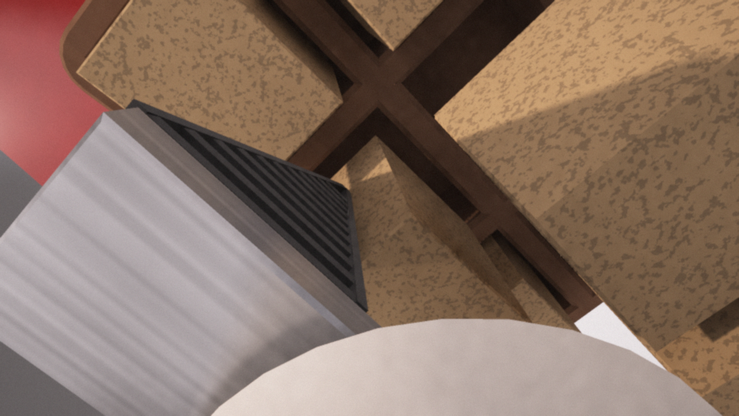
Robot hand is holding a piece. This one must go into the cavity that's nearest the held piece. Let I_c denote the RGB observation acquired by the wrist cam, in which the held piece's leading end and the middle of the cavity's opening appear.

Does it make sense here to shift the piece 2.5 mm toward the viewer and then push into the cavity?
Yes. It's already straight, so go ahead.

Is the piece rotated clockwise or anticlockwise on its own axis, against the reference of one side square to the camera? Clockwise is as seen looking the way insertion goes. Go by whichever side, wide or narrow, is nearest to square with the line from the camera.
Anticlockwise

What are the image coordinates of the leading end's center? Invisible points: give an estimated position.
(384,218)

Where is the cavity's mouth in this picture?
(386,209)

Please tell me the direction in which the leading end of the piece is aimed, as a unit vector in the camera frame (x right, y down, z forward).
[-0.13, -0.46, 0.88]

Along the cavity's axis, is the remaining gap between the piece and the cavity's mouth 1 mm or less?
Yes

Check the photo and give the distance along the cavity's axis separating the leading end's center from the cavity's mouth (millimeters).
0.2 mm

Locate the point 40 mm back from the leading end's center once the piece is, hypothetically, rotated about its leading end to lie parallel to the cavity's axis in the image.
(412,305)

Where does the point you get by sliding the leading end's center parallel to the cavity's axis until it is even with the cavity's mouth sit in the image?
(384,218)

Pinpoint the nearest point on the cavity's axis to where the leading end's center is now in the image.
(386,210)

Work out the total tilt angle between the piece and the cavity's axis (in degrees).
0 degrees
